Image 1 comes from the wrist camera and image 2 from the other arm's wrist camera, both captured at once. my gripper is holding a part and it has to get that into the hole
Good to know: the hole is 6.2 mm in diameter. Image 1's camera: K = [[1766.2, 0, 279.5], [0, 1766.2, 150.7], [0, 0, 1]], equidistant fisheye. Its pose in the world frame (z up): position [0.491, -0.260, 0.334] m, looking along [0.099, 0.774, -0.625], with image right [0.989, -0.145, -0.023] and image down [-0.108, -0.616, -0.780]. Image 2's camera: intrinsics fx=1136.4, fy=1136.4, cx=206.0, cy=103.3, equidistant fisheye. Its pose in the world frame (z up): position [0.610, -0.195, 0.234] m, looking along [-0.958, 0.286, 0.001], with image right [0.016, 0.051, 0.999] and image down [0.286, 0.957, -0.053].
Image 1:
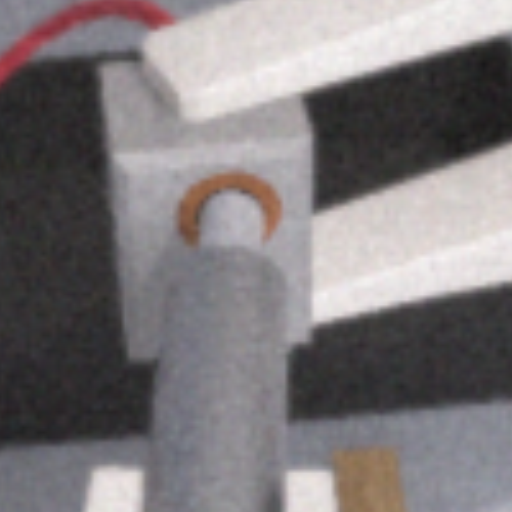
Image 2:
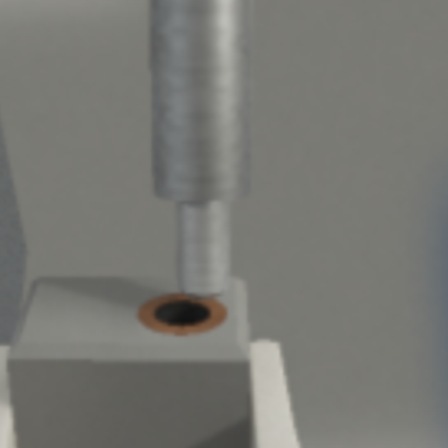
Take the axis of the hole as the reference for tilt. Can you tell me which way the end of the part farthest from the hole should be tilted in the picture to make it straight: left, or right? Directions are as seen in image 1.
Right
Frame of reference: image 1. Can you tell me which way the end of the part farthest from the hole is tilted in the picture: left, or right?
Left
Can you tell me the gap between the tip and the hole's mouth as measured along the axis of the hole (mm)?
2.4 mm
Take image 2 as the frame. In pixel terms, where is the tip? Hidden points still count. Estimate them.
(203, 294)
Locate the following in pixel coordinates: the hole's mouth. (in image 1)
(228, 214)
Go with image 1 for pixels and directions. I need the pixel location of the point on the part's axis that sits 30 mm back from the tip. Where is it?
(217, 457)
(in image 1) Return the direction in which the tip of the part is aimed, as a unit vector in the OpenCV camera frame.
[0.02, -0.59, 0.81]
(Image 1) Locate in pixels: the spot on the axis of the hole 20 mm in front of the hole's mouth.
(261, 364)
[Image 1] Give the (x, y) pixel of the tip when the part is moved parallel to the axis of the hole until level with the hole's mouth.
(228, 195)
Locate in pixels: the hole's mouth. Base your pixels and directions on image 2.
(182, 313)
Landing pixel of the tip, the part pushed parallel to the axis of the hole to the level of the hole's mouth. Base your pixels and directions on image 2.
(203, 313)
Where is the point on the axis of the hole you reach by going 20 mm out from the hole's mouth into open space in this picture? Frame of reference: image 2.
(179, 135)
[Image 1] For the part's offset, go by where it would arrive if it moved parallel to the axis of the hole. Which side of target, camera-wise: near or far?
Near.
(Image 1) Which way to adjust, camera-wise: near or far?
Far.
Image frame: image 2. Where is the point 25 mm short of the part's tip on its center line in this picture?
(201, 57)
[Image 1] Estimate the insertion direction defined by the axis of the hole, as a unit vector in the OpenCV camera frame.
[-0.16, -0.58, 0.80]
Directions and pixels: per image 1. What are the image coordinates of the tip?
(232, 211)
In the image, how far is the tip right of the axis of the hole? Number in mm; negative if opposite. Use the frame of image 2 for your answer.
2.2
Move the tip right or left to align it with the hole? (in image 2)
left
